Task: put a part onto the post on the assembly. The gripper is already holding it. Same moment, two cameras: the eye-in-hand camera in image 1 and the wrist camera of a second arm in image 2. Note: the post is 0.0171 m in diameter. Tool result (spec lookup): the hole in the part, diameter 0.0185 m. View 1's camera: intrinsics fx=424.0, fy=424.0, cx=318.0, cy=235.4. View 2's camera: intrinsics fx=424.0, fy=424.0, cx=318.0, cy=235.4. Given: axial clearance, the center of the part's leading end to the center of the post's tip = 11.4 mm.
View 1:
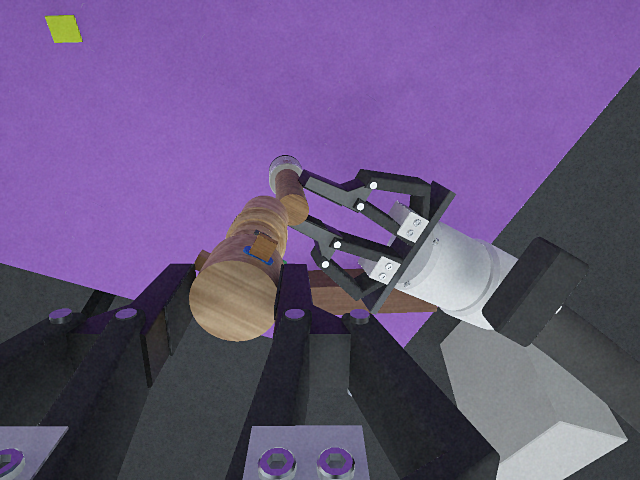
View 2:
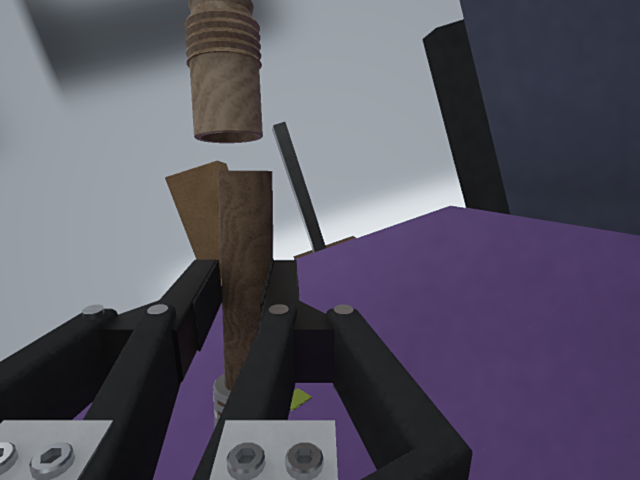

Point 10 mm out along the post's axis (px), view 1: (293, 215)
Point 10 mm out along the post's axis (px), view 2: (244, 138)
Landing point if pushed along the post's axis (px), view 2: (229, 171)
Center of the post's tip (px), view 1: (292, 210)
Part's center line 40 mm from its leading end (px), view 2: (222, 18)
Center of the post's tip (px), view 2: (245, 170)
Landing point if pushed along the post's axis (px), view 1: (265, 211)
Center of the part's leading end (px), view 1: (265, 218)
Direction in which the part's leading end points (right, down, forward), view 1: [-0.01, -0.33, 0.94]

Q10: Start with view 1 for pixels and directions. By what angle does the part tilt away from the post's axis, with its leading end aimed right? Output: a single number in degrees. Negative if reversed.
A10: 5
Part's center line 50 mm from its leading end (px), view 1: (251, 256)
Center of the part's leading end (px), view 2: (229, 137)

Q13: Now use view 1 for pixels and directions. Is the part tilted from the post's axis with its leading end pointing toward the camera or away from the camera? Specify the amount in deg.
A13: 0°
